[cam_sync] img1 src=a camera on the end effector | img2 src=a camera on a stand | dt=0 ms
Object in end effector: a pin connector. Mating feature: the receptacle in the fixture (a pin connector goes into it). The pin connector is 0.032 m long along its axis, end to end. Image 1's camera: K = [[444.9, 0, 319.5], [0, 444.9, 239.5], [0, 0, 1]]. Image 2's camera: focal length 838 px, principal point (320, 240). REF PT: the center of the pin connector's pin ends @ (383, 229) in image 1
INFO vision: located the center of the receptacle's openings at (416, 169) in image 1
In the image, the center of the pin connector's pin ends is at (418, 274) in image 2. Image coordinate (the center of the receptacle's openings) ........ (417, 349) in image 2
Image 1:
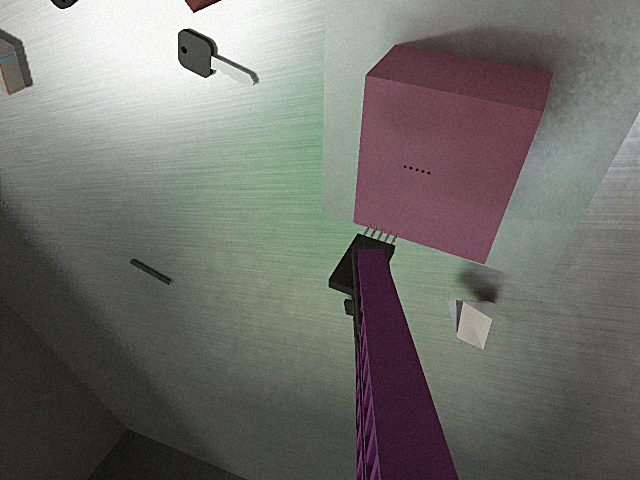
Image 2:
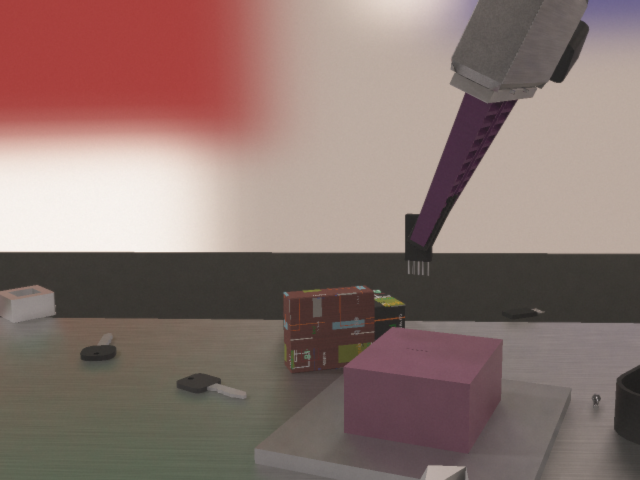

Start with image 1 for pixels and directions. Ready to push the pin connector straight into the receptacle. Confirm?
Yes. It's lined up and straight, so slide it straight in.
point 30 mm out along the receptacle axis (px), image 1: (393, 211)
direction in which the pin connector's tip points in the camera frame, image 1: [0.44, -0.62, 0.65]
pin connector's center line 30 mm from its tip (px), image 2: (418, 217)
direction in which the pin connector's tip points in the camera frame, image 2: [0.02, 0.98, 0.19]
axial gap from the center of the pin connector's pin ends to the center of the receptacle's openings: 40.9 mm
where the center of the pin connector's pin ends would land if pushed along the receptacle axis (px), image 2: (417, 349)
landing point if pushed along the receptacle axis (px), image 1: (417, 169)
